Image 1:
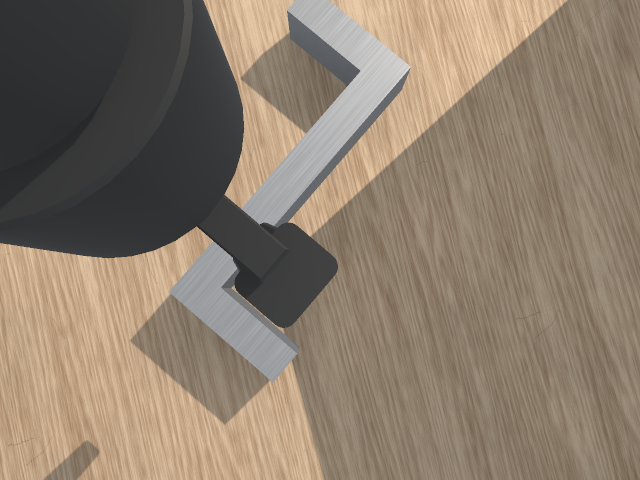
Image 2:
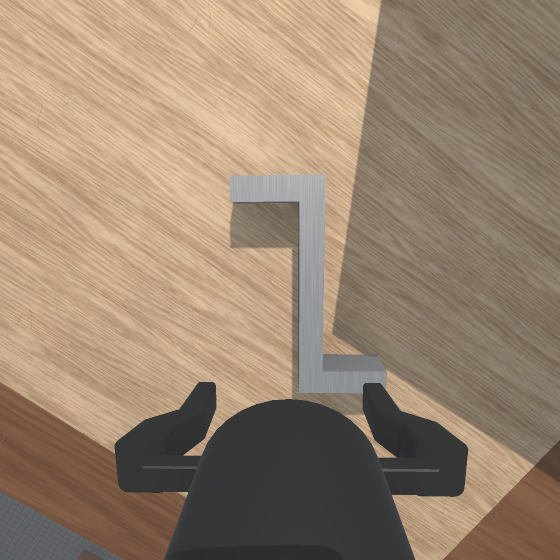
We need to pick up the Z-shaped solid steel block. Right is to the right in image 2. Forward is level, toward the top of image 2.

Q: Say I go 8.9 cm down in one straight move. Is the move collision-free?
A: Yes
